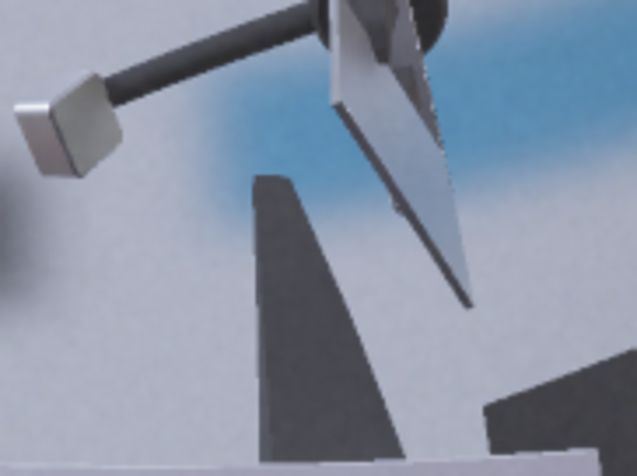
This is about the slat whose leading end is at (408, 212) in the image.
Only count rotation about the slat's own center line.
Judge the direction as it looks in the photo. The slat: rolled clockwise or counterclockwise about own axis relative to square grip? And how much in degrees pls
Counterclockwise, 17°
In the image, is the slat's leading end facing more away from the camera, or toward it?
Toward
